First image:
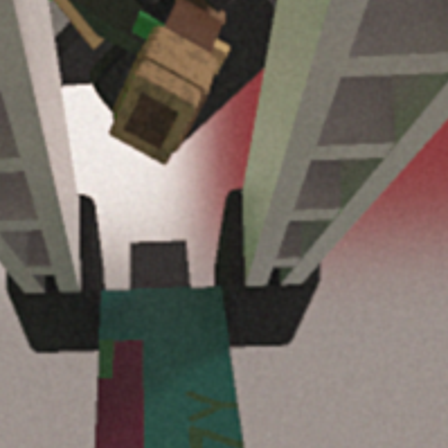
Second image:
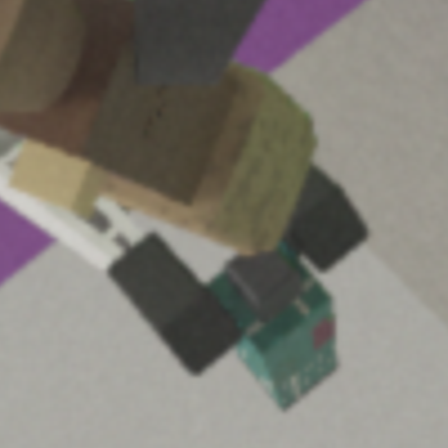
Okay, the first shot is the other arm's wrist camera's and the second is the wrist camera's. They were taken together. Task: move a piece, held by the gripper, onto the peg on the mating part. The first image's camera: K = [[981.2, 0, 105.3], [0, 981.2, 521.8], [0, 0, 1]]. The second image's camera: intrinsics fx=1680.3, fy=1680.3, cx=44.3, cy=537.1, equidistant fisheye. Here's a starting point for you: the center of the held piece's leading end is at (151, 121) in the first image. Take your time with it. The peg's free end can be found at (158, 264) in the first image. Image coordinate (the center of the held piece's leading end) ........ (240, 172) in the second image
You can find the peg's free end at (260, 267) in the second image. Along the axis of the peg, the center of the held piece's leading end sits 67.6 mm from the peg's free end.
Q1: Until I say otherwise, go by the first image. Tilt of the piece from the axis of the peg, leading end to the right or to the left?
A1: left

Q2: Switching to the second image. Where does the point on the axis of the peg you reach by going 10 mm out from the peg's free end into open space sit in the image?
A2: (257, 254)

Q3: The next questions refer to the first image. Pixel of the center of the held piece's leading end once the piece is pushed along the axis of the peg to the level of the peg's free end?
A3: (158, 278)

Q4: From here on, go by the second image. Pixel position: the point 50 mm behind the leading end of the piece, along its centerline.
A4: (114, 95)

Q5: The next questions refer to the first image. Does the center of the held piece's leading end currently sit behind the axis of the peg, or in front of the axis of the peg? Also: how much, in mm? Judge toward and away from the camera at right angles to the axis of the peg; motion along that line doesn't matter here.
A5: behind, 2 mm

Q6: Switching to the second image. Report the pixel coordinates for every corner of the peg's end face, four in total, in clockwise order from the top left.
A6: (228, 264), (263, 236), (292, 270), (257, 299)

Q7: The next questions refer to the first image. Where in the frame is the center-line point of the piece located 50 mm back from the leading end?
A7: (184, 46)

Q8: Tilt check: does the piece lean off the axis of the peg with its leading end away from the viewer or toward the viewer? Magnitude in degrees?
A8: 0 degrees

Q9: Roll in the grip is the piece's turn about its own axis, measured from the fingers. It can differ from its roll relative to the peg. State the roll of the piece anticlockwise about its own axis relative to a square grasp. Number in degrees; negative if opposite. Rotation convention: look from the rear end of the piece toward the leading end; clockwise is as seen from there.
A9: -23

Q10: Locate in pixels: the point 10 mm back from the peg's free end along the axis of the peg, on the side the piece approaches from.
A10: (156, 235)

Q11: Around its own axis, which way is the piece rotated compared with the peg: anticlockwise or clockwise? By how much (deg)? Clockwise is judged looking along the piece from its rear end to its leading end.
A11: anticlockwise, 27 degrees

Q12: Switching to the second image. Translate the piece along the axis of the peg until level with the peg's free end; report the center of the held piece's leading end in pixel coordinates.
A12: (270, 278)

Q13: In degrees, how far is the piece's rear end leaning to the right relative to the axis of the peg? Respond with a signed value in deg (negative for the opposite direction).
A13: -8
